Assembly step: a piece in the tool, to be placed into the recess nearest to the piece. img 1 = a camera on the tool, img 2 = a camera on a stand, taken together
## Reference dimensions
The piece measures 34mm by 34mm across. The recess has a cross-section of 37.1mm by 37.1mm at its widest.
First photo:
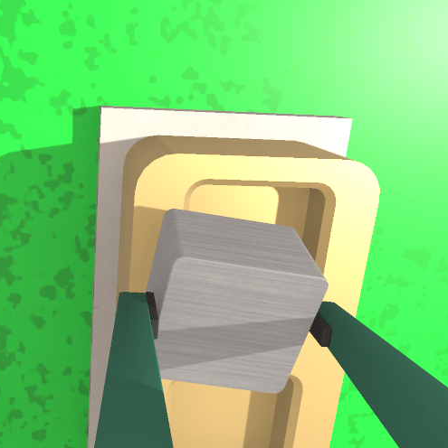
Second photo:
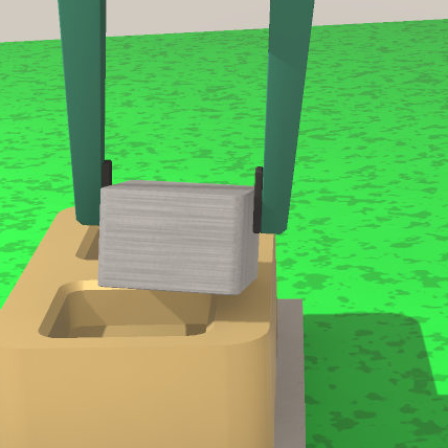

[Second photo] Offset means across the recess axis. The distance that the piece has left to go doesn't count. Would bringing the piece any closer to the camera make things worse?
No
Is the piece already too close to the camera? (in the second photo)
No
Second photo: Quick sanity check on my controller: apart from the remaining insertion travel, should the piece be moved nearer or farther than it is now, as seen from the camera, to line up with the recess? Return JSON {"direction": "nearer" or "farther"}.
{"direction": "nearer"}
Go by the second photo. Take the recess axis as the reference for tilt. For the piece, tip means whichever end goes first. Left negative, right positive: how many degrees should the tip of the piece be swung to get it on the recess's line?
5.1°
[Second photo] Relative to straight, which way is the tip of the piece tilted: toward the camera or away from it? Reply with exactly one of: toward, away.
toward
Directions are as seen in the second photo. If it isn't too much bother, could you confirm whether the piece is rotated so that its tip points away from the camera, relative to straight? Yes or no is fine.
No
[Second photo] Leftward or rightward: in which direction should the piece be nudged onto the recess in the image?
Leftward
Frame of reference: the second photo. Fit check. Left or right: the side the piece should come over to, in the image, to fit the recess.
Left
